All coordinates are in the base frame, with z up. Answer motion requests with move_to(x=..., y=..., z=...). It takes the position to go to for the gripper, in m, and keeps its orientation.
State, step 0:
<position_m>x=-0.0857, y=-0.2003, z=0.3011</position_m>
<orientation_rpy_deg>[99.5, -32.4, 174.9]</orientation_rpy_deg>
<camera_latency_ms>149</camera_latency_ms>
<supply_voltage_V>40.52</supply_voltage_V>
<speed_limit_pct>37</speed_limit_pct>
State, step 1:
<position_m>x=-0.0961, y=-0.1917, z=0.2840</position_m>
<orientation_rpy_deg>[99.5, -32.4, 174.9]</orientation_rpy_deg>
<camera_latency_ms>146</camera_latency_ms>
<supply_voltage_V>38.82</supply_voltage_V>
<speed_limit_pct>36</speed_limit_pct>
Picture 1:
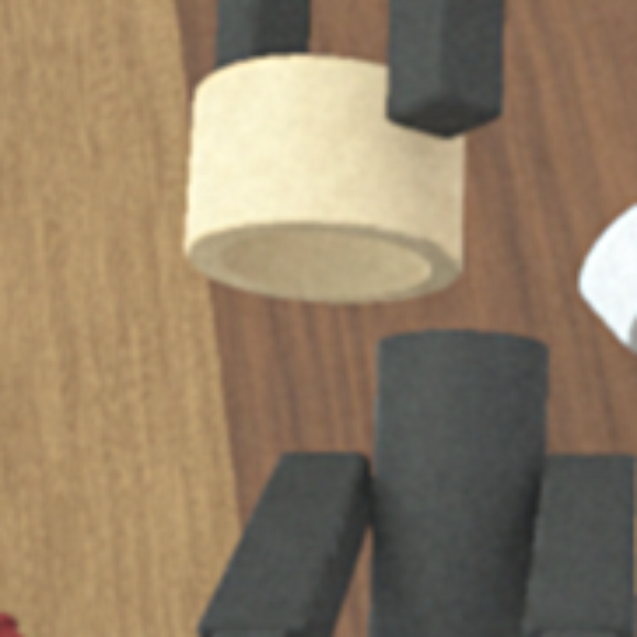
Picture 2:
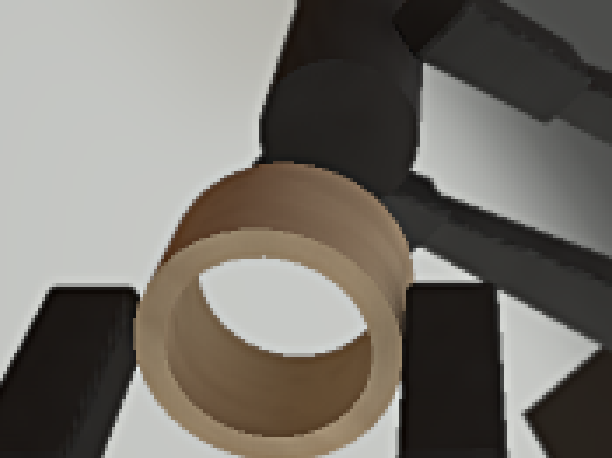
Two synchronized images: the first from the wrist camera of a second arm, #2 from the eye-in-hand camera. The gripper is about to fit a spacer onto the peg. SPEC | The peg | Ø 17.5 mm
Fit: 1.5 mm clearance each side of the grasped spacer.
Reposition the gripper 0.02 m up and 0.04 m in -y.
move_to(x=-0.0961, y=-0.2317, z=0.3040)
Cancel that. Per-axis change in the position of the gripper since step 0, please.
x=-0.0104, y=0.0086, z=-0.0171
